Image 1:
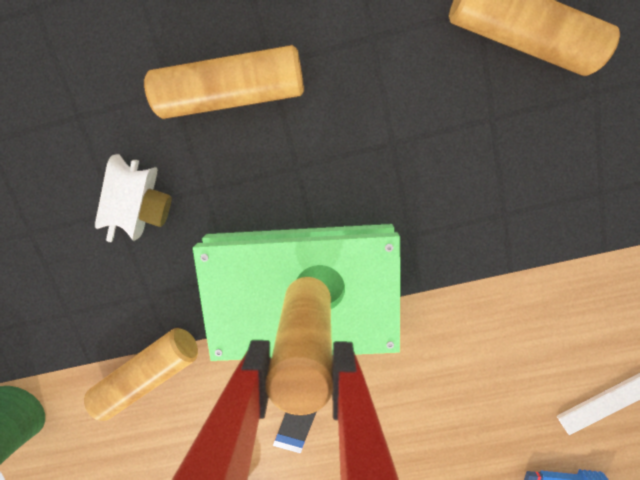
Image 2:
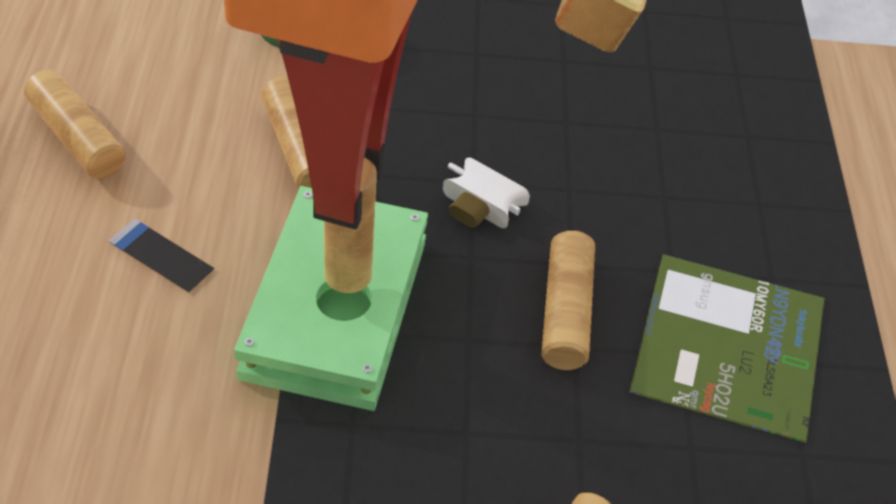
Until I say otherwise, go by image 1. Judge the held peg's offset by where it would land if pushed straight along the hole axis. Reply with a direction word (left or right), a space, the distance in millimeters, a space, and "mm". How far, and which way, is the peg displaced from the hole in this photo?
left 5.9 mm
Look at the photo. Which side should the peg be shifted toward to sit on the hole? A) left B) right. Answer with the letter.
B
